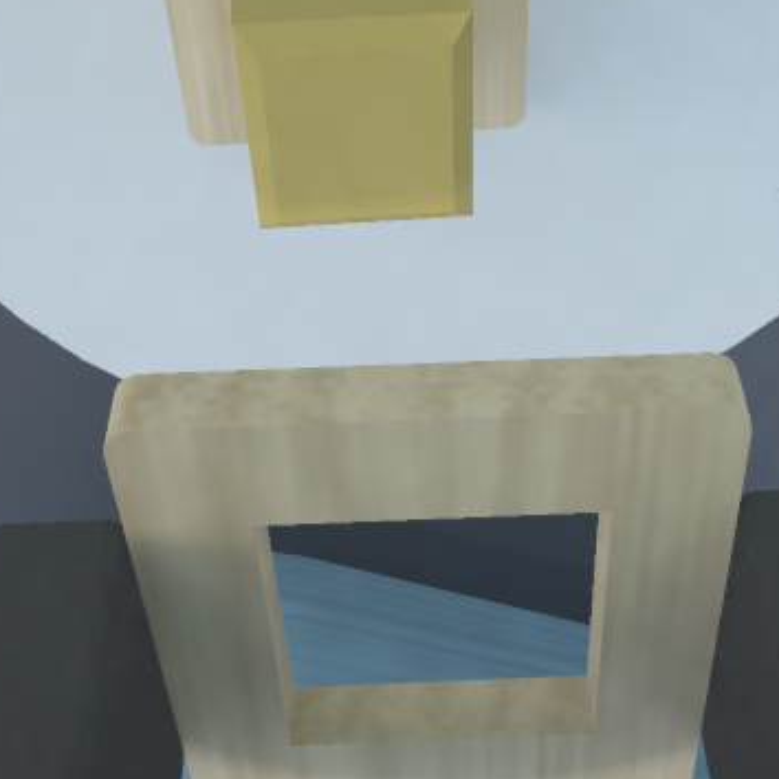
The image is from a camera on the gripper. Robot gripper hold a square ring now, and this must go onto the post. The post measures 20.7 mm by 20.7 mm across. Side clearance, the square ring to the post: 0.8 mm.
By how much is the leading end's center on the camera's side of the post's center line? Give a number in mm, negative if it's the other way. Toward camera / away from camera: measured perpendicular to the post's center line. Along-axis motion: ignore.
-2.6
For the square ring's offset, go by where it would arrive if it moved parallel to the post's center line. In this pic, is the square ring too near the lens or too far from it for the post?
Too far
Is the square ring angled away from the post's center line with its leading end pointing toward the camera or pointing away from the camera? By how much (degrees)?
away, 4°
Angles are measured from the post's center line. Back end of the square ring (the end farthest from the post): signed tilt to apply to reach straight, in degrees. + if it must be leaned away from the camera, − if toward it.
4°
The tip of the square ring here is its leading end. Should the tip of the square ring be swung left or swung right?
It should be swung left.
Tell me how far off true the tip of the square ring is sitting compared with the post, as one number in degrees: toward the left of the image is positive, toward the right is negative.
-3°
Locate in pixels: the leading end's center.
(436, 579)
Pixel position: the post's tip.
(361, 138)
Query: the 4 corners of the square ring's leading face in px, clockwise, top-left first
(109, 371), (740, 348), (680, 734), (205, 754)
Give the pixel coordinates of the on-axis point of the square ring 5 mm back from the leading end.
(438, 632)
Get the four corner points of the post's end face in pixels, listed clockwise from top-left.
(257, 57), (451, 46), (454, 211), (279, 222)
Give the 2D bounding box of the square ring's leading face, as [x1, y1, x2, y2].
[109, 348, 740, 754]
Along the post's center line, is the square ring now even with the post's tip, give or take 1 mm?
no
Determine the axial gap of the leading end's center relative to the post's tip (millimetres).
50.7 mm
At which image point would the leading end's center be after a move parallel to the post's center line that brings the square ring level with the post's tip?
(391, 161)
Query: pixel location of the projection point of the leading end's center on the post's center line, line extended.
(397, 558)
